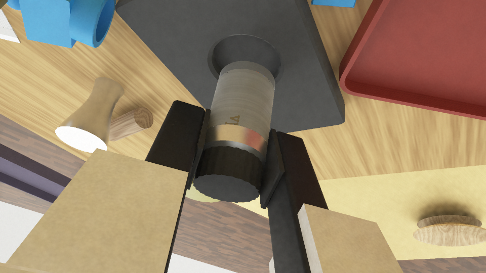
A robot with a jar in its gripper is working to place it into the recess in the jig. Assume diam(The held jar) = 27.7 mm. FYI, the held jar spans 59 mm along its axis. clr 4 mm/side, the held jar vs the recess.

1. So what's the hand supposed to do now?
It's lined up and straight, so slide it straight in.
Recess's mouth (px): (245,66)
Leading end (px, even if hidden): (247,79)
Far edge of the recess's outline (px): (241,89)
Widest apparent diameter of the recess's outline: 70 px
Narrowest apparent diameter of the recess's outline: 52 px
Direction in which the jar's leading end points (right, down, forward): [0.15, -0.83, 0.54]
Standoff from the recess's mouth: 8 mm
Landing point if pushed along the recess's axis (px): (249,67)
